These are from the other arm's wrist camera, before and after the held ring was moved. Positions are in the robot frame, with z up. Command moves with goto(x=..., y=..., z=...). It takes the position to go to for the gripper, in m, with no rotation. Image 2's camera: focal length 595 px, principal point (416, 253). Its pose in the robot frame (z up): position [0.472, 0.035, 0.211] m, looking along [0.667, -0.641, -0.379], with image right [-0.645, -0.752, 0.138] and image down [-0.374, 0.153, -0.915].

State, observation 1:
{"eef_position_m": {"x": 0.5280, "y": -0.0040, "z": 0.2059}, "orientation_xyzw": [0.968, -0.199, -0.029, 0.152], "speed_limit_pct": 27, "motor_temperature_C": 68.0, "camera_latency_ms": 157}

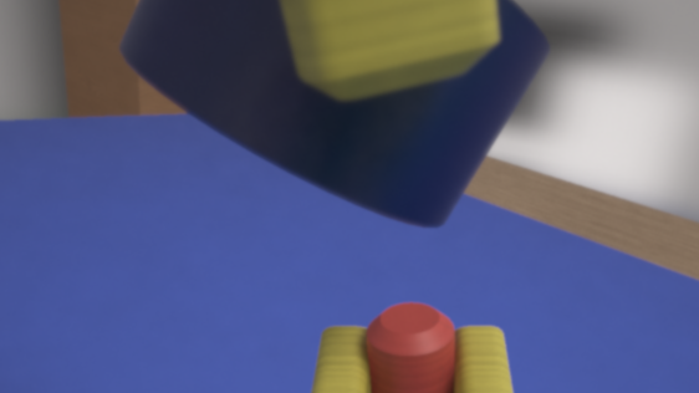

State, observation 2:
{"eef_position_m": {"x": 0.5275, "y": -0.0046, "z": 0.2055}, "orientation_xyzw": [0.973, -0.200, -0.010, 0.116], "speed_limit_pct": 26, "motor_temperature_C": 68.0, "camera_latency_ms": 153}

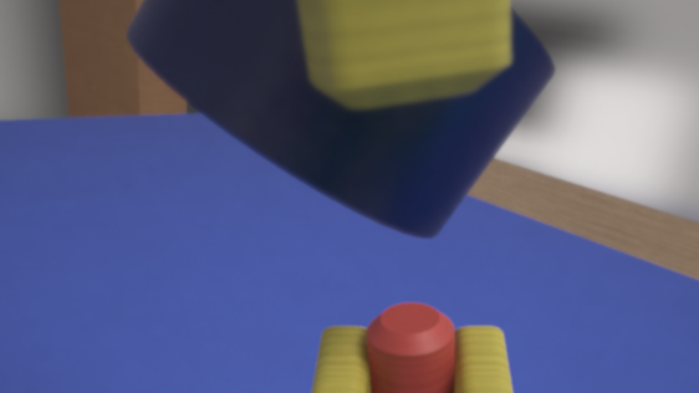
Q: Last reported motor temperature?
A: 68.0 C
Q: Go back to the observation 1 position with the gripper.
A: goto(x=0.5280, y=-0.0040, z=0.2059)
